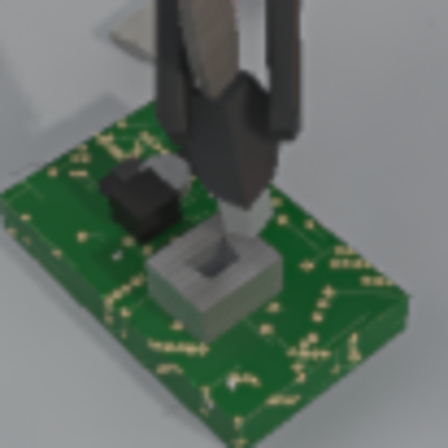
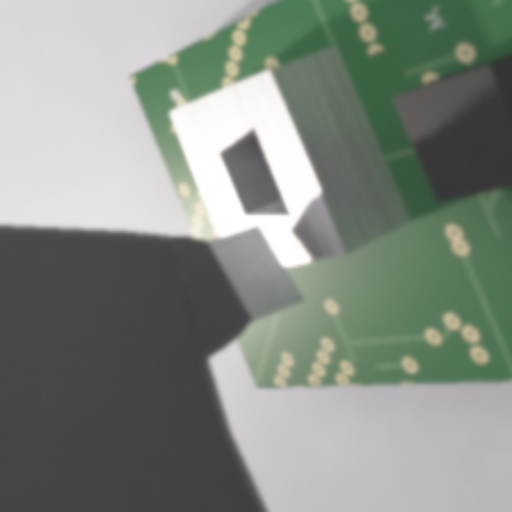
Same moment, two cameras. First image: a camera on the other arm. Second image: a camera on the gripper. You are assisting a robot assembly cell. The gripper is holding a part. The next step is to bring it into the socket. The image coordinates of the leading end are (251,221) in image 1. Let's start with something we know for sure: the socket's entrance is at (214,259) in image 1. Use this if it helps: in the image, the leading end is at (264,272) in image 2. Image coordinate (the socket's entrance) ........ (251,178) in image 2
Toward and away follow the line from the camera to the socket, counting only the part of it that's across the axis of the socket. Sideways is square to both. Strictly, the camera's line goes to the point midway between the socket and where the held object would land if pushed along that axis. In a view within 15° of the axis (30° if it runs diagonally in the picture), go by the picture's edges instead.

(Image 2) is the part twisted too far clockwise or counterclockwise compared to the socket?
counterclockwise

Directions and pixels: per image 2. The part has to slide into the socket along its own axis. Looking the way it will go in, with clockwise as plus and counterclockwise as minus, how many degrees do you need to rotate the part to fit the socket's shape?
+16°

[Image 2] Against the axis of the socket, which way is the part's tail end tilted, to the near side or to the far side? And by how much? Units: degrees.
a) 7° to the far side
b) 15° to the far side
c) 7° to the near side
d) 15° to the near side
c

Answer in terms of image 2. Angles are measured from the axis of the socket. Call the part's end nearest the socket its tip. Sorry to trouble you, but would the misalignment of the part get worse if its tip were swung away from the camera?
Yes

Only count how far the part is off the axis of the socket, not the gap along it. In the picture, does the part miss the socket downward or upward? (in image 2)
It misses downward in the picture.

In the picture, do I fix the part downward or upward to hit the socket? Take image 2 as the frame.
Fix it upward in the picture.

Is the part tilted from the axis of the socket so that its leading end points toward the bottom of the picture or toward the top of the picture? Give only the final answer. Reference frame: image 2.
down
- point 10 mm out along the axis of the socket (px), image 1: (212,211)
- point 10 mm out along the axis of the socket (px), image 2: (158,218)
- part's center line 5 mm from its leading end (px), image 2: (221,288)
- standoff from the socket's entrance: 3 mm
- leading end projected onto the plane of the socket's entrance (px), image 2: (286,261)
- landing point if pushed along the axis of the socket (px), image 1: (251,233)
